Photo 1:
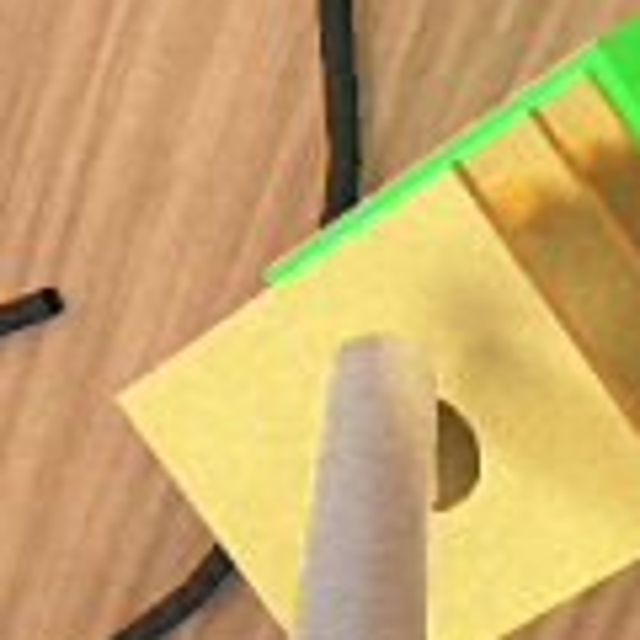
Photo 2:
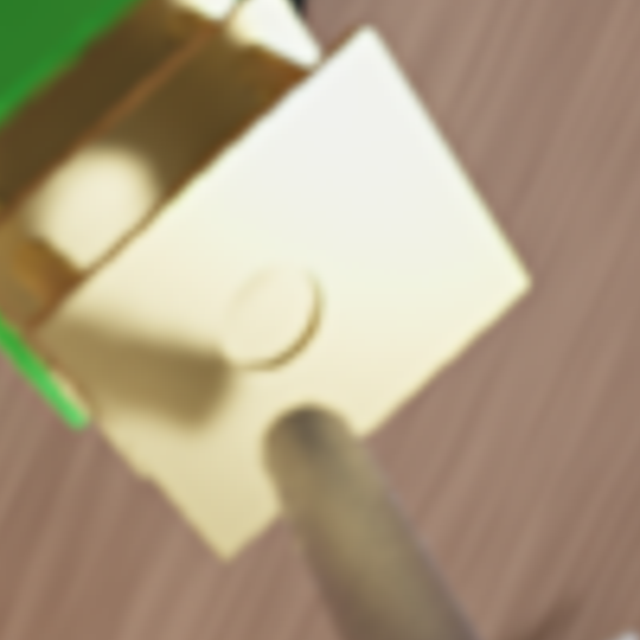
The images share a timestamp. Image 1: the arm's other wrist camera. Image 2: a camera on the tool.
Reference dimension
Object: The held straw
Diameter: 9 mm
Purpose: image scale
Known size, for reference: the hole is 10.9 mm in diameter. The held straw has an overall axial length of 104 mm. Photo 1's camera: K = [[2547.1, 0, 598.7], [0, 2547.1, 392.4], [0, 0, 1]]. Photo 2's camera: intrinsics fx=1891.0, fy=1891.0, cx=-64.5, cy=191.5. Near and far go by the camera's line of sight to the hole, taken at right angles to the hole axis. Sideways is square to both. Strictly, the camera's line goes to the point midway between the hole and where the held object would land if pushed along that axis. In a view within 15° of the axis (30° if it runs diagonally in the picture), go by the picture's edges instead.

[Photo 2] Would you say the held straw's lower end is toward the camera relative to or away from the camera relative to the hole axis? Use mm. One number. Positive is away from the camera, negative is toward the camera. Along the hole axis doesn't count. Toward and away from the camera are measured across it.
5.8

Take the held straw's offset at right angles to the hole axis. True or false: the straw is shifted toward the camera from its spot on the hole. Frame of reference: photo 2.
False

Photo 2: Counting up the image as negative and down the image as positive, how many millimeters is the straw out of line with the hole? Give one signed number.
+7.1 mm

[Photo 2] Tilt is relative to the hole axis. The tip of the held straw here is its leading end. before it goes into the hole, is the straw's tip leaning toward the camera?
no

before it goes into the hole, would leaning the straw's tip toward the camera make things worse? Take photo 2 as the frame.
no
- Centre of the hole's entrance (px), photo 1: (419, 452)
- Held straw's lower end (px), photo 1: (380, 383)
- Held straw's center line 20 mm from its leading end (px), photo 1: (368, 524)
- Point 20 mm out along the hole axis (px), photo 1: (312, 553)
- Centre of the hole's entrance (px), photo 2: (273, 318)
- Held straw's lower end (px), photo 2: (308, 448)
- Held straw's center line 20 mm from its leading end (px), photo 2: (356, 541)
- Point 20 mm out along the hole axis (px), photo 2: (401, 416)
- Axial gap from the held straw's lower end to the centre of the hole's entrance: 8.0 mm
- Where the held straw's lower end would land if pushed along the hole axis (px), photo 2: (261, 408)
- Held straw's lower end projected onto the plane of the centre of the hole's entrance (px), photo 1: (421, 348)

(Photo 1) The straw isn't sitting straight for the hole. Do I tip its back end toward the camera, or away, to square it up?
Away

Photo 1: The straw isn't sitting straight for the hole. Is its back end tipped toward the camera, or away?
Toward
